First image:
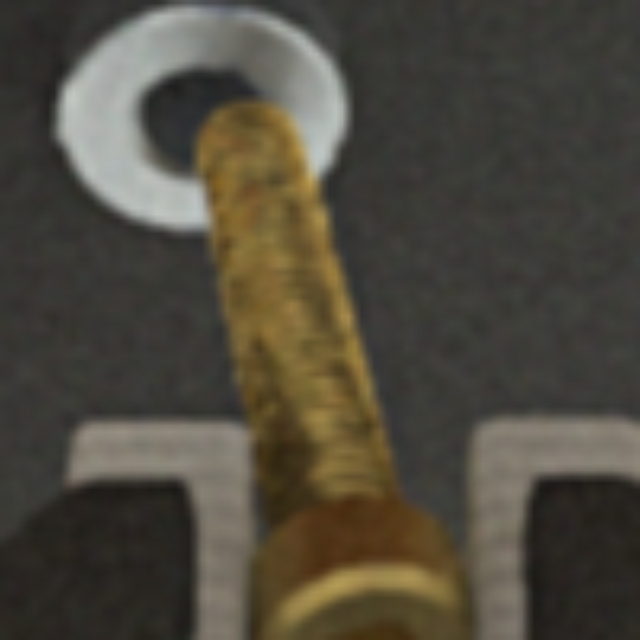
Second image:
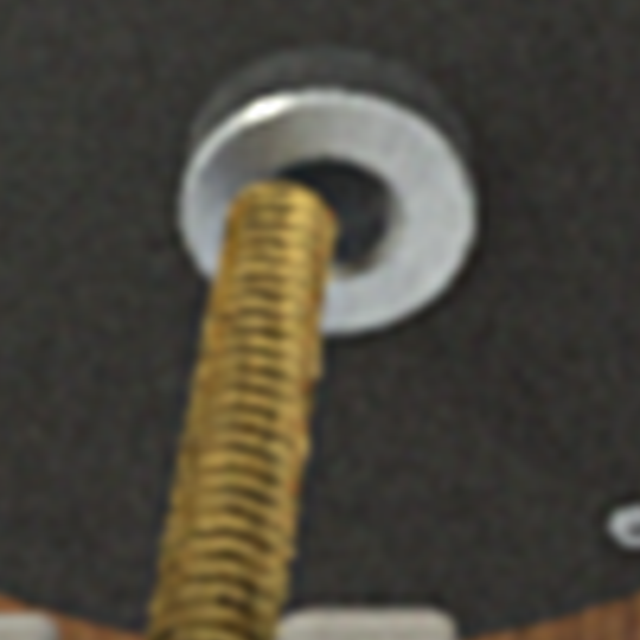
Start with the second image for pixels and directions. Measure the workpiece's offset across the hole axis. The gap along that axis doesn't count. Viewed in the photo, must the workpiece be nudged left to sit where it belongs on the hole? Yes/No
No

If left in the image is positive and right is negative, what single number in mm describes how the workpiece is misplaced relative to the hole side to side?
+3 mm

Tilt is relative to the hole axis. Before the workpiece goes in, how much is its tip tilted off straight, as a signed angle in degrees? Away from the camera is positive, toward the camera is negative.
-10°

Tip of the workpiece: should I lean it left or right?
Left.

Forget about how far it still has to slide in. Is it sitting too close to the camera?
Yes

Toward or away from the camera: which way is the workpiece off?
Toward the camera

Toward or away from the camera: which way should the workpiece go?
Away from the camera
